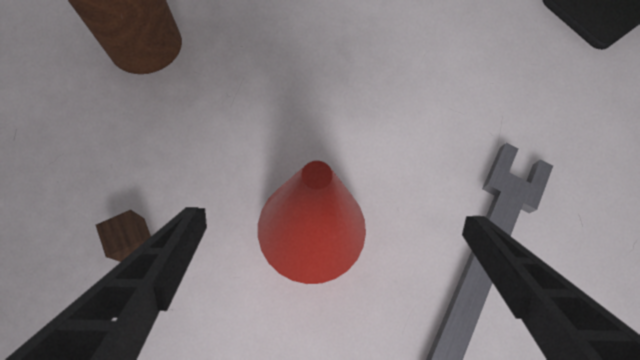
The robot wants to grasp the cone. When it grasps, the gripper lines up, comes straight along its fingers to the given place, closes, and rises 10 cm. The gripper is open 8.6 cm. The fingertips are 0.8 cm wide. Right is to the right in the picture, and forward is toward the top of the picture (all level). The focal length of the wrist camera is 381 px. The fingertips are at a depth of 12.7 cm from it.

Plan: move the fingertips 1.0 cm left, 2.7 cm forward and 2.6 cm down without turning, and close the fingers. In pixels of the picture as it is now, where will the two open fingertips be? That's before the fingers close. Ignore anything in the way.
(204, 169) and (408, 176)

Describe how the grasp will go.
The fingers miss it, and close on air.

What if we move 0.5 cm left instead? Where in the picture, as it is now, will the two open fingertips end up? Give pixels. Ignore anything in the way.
(191, 217) and (448, 225)

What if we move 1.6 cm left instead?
(157, 217) and (416, 224)

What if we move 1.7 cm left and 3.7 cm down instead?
(187, 239) and (390, 245)

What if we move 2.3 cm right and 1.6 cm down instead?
(278, 229) and (505, 235)

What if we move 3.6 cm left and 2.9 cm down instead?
(132, 235) and (348, 240)

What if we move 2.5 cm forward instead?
(213, 149) and (454, 158)

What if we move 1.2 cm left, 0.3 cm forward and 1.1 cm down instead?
(179, 216) and (417, 223)
